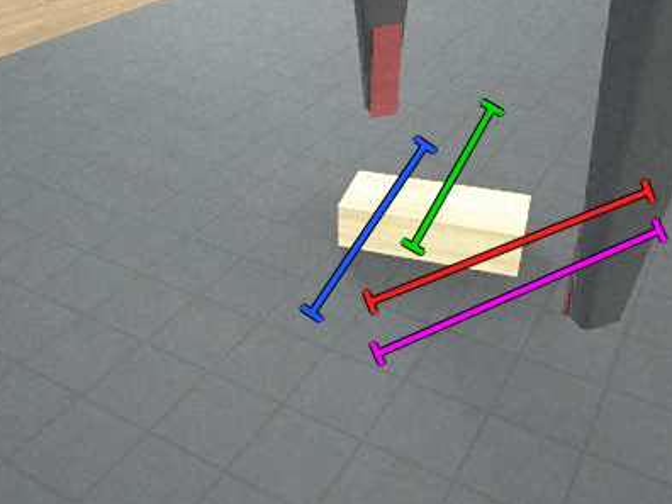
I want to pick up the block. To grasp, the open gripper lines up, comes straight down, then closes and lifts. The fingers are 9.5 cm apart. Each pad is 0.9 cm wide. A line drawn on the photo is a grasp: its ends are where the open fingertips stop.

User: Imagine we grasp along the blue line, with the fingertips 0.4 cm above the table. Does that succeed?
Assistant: Yes
